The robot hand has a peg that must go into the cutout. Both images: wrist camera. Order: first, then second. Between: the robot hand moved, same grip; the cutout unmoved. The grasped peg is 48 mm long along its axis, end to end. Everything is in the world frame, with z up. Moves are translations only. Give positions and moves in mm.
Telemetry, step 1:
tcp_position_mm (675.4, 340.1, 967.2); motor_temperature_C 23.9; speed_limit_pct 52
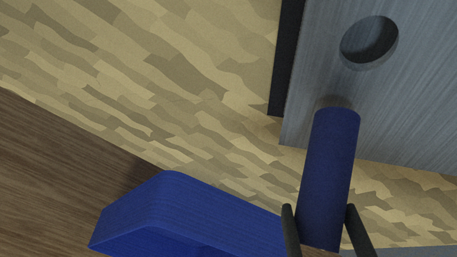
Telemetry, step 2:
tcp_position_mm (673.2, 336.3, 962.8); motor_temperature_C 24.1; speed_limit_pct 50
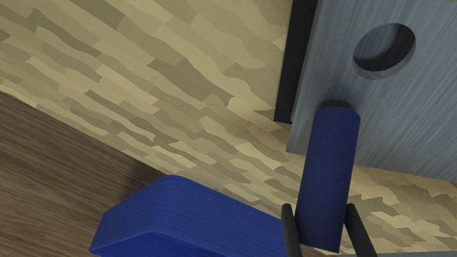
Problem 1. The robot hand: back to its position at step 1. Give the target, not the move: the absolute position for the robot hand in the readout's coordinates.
(675.4, 340.1, 967.2)
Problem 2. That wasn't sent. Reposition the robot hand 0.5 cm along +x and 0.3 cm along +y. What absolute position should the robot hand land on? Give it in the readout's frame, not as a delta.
(678.2, 339.3, 962.8)
